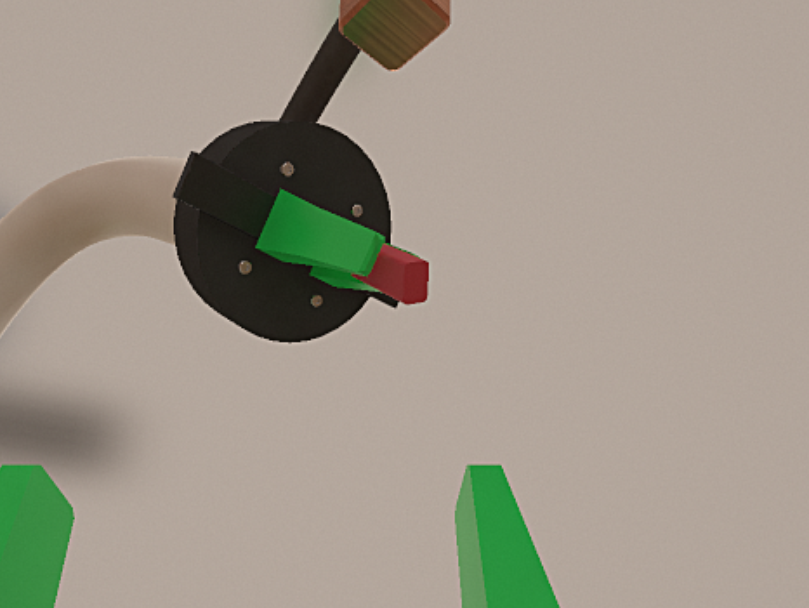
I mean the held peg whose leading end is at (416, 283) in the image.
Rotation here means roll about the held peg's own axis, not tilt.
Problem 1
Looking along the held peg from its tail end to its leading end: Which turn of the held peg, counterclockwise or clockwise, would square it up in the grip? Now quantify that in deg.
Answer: counterclockwise, 31 degrees

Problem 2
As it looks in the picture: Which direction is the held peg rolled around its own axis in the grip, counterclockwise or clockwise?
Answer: counterclockwise
